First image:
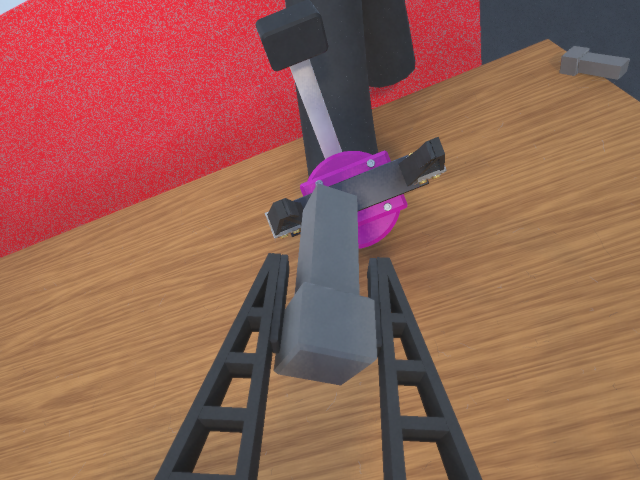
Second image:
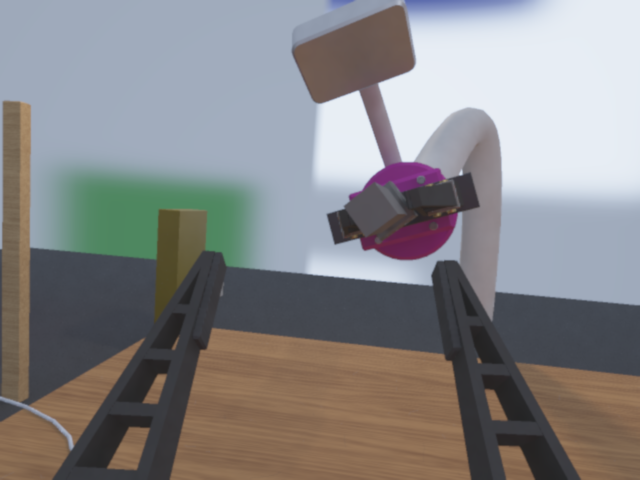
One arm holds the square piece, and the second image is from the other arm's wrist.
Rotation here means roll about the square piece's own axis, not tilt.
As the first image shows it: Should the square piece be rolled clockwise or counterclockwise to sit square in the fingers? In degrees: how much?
21° counterclockwise

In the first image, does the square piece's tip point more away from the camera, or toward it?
away

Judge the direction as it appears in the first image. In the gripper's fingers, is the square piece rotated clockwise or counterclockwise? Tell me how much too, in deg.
21° clockwise

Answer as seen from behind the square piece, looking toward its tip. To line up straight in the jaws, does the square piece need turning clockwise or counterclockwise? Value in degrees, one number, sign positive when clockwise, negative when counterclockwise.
-21
